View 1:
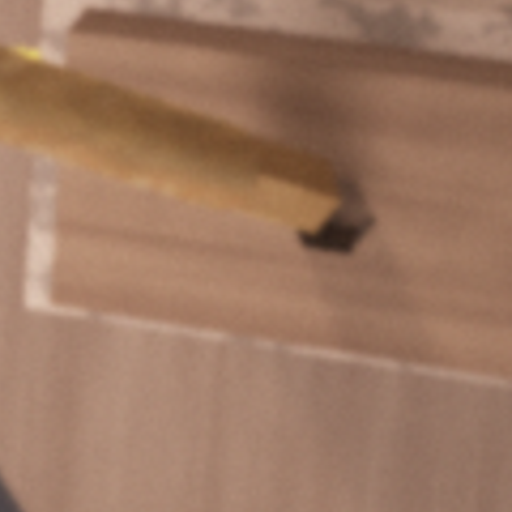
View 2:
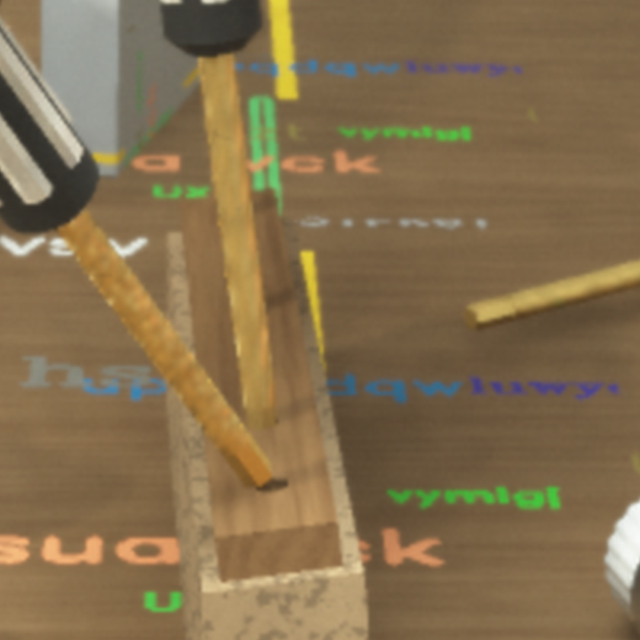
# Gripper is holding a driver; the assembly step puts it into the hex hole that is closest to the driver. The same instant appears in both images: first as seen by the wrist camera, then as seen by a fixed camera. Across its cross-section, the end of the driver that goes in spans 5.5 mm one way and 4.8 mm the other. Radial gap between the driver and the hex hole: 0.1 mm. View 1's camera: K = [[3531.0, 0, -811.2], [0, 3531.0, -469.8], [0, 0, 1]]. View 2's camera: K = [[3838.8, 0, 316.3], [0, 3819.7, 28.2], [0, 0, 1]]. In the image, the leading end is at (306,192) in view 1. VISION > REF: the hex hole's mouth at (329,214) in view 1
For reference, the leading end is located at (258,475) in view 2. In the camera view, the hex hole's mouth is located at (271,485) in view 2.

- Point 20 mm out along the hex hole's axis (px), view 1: (292,303)
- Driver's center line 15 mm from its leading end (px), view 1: (178,151)
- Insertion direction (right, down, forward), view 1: [0.41, -0.09, 0.91]
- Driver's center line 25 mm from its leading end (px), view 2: (192,385)
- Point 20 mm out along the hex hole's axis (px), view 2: (257,368)
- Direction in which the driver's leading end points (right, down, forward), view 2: [0.39, 0.63, 0.67]
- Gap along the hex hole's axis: 2.5 mm
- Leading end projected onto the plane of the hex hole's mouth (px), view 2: (260,489)
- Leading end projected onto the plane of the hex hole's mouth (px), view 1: (310,182)
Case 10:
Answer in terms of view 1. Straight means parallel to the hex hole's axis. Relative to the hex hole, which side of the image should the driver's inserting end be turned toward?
Left
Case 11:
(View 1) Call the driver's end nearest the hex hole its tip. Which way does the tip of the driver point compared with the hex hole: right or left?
Right
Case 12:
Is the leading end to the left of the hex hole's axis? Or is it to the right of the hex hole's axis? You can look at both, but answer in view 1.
Left
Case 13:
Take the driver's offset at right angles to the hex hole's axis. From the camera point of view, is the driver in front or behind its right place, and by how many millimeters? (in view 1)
In front, 1.4 mm
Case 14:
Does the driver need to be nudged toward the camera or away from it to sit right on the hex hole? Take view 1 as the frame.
Away from it
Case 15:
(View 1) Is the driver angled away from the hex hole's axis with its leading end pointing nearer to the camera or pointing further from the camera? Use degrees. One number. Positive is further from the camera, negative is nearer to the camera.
+13
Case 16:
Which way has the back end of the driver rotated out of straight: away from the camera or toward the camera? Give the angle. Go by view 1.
Toward the camera, 13°
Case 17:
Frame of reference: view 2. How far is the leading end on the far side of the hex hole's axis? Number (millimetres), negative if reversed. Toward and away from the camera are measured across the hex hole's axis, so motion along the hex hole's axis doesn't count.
-1.3
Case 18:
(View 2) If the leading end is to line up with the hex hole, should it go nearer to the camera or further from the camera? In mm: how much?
1.3 mm further
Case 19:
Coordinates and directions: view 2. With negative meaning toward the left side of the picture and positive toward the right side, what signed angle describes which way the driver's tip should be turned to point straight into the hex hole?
-19°
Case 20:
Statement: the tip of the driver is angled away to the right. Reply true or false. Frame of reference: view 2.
true
